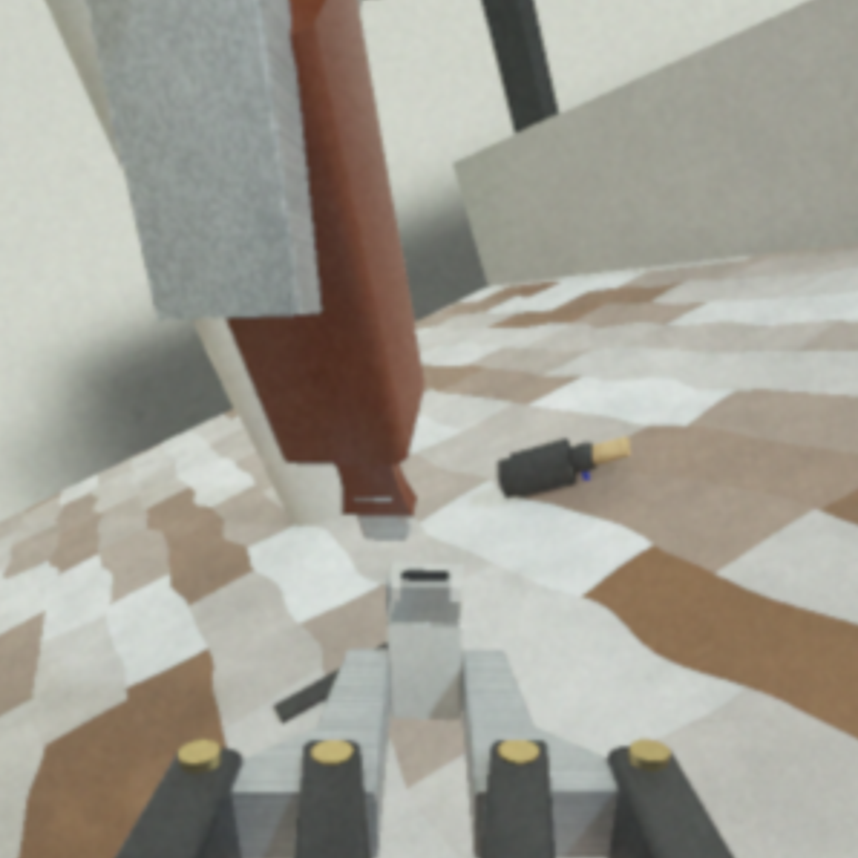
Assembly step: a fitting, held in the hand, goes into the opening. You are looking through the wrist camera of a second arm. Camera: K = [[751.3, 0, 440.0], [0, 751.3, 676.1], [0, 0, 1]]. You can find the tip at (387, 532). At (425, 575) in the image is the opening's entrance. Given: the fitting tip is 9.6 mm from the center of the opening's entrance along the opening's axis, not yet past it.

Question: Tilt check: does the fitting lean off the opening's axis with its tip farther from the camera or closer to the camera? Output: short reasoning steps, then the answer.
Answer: If it were straight, the fitting would be seen about 66° from end-on
It's seen about 42° from end-on
Its tail end leans 66 - 42 = 24° closer to the camera, so its tip points farther from the camera
Answer: Farther

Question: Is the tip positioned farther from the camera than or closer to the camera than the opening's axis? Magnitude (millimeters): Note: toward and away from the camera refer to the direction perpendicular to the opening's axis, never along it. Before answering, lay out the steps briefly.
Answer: Tip at (387, 532), opening at (425, 575)
Gap along the axis ≈ 9.6 mm
Pushed straight in, it lands at (389, 597)
Its miss has a component of 21.7 px closer to the camera
Scale that way ≈ 3.31 px/mm
Offset = 21.7 / 3.31 = 6.6 mm
Answer: Closer, 6.6 mm

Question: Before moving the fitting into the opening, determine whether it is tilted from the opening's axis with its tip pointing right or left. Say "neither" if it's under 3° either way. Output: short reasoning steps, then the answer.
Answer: Tip at (387, 532)
30 mm back along its center line: (327, 325)
If it were straight, that would be at (376, 272)
The difference has a component of 44.0 px left
At about 9.87 px/mm, that's 44.0 / 9.87 = 4.5 mm
Its tail end leans asin(4.5 / 30) = 9° that way, so its tip points right
Answer: Right
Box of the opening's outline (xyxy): [400, 569, 450, 581]
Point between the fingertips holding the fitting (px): (292, 309)
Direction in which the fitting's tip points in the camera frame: [0.13, 0.50, 0.86]
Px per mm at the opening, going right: 6.9
